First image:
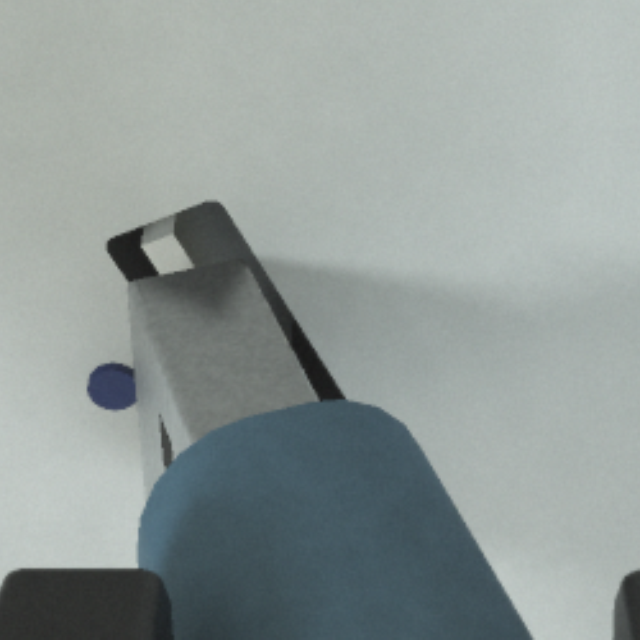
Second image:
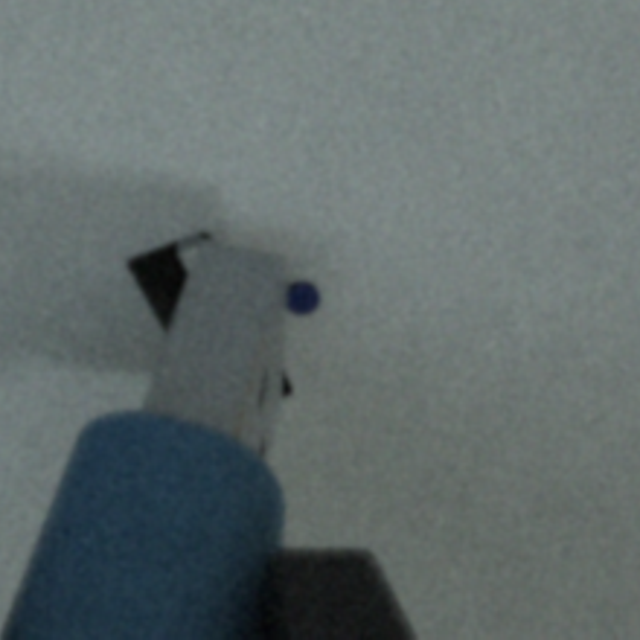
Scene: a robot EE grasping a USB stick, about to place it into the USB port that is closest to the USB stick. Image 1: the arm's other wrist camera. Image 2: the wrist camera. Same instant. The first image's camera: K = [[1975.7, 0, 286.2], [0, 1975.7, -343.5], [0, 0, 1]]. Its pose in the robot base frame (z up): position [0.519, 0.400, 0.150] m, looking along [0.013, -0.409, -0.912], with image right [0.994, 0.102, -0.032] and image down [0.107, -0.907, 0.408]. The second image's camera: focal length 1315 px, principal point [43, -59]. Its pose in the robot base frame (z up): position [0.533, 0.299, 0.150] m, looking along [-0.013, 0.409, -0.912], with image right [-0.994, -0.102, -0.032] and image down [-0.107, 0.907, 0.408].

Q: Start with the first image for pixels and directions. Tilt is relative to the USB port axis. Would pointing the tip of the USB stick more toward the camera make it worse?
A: No
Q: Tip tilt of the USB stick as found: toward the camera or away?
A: As found, the tip is tilted 13° away from the camera.
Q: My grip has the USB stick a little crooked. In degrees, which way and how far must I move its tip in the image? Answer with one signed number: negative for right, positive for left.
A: -17°
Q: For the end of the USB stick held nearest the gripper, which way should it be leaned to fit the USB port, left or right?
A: left
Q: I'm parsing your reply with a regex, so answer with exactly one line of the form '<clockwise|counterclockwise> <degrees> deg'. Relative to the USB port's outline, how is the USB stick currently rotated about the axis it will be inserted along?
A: clockwise 25 deg
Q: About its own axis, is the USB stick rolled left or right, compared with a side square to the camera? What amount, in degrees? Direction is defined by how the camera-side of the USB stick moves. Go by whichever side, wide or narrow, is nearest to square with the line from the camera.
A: right, 16°
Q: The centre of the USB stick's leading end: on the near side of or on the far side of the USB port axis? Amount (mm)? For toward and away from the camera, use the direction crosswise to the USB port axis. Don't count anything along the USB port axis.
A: far side, 2.0 mm
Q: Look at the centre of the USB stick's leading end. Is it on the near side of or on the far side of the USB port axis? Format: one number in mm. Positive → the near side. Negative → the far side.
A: -2.0
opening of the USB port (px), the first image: [236, 338]
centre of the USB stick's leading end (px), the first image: [196, 410]
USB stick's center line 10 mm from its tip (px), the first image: [271, 586]
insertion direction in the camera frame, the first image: [0.03, -0.41, 0.91]
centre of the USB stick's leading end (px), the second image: [242, 323]
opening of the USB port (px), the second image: [211, 328]
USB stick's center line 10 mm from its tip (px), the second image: [194, 486]
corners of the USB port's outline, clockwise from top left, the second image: [123, 260], [206, 228], [296, 393], [216, 421]
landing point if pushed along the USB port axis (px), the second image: [239, 301]
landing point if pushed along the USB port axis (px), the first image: [200, 374]
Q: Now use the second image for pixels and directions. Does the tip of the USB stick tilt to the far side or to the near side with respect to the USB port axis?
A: near side
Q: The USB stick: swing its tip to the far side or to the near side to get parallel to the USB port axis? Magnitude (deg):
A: far side, 8°
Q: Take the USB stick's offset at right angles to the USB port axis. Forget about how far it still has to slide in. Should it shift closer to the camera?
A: No
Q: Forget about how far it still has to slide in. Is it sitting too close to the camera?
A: Yes
